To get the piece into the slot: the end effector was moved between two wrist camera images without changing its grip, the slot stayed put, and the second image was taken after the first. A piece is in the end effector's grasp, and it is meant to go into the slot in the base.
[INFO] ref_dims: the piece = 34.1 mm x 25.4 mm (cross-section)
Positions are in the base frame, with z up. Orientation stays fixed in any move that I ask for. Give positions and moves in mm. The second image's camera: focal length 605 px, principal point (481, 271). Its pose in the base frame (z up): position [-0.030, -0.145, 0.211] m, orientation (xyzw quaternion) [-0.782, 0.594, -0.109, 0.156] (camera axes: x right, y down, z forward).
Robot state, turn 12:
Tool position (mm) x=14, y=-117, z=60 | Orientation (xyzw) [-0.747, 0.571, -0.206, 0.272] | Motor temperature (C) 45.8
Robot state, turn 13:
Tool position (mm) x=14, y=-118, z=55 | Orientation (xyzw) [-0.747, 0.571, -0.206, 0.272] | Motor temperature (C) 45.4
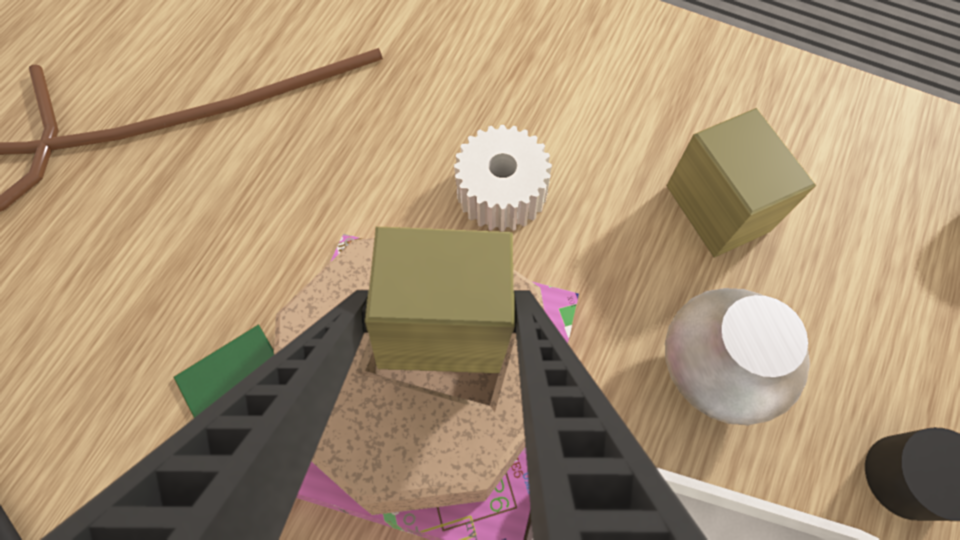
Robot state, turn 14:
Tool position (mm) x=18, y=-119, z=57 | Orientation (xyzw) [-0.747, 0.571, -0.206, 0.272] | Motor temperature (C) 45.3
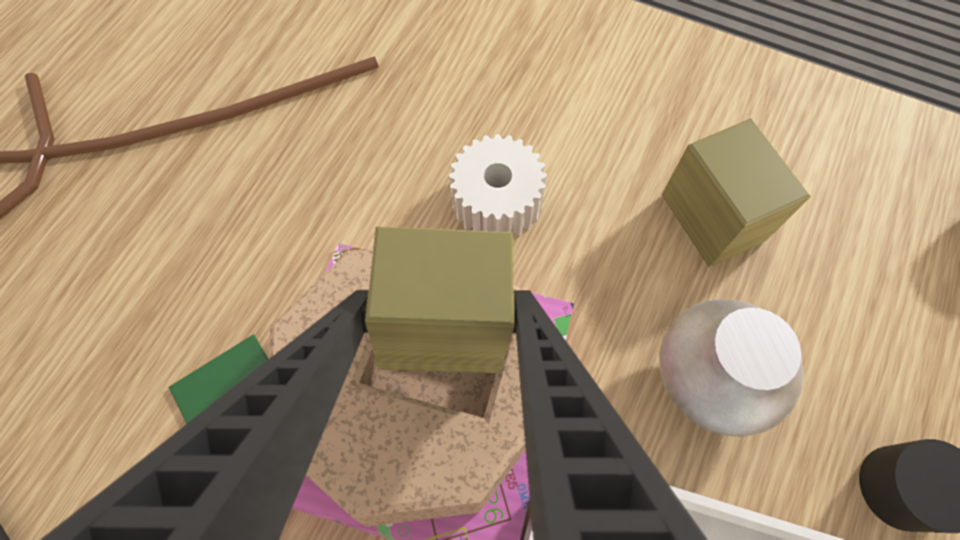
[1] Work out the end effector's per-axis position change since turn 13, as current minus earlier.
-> x=4, y=-1, z=2
